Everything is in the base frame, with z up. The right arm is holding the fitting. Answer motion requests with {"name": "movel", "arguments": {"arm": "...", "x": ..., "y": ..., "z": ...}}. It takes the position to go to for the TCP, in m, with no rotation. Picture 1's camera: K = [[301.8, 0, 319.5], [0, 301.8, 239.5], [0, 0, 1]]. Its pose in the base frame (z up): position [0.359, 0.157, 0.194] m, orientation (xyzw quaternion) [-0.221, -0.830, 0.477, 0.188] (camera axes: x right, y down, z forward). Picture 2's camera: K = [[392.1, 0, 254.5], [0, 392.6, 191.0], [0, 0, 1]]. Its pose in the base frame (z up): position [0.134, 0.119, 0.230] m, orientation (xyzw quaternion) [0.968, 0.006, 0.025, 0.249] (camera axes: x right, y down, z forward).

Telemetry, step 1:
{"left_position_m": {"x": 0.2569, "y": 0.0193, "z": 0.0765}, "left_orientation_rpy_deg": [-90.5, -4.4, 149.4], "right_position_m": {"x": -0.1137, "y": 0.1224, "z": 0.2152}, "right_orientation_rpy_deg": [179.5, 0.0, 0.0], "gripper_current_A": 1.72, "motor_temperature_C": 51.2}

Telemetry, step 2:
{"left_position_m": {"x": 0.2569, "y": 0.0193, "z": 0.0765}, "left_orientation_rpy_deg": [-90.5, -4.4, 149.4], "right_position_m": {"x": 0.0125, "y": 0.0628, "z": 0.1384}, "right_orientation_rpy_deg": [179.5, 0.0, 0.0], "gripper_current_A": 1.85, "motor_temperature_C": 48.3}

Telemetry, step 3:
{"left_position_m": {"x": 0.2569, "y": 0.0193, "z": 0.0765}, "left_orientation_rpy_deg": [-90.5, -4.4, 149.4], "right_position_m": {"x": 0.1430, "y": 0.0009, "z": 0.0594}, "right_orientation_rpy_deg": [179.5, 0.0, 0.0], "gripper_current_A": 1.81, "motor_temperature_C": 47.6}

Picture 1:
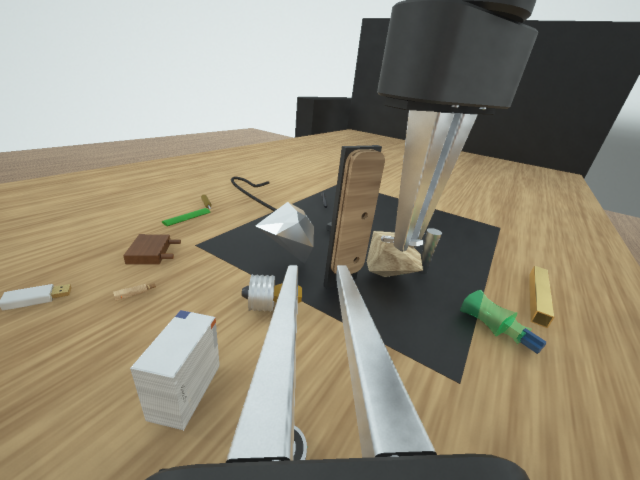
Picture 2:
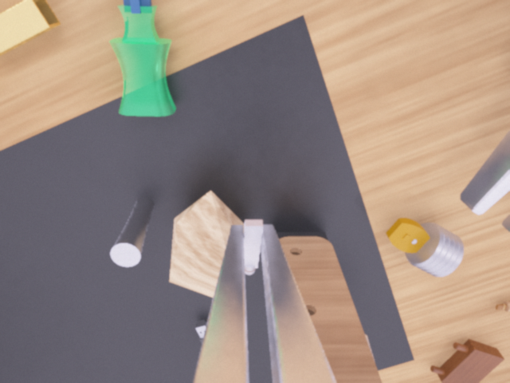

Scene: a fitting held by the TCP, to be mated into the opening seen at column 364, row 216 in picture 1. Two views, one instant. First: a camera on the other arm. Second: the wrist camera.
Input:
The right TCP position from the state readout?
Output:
{"x": 0.1430, "y": 0.0009, "z": 0.0594}
